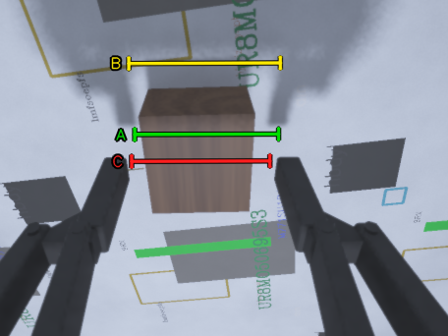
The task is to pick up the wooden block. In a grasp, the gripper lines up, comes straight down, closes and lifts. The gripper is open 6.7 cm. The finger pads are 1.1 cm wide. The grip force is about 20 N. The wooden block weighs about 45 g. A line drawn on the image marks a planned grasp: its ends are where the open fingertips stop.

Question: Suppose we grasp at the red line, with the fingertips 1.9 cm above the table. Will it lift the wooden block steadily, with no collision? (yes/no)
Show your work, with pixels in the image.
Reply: Open fingertips: (131, 161) and (269, 160)
Way in: clear.
The fingers overlap it by 0.9 cm from their tips.
Width at the pads: 4.7 cm
Once gripped, the pads press on it head-on.
Weight: about 45 g
Center of mass: (199, 150), 0.3 cm horizontally from the middle of where it's gripped
The pads can hold that.
Answer: yes
